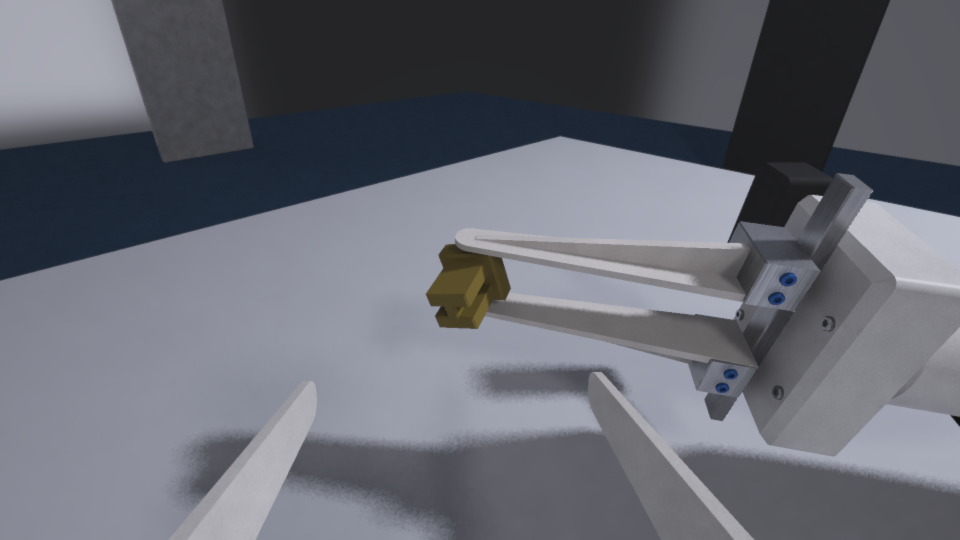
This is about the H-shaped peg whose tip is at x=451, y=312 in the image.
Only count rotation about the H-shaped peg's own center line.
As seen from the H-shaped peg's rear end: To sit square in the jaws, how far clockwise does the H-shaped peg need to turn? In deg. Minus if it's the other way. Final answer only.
-20.4
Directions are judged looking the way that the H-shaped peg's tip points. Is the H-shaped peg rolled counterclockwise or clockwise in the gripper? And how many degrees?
clockwise, 20.4°
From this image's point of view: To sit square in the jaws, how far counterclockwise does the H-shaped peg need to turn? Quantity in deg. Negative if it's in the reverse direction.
-20.4
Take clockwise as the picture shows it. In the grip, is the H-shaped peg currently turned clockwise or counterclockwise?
counterclockwise
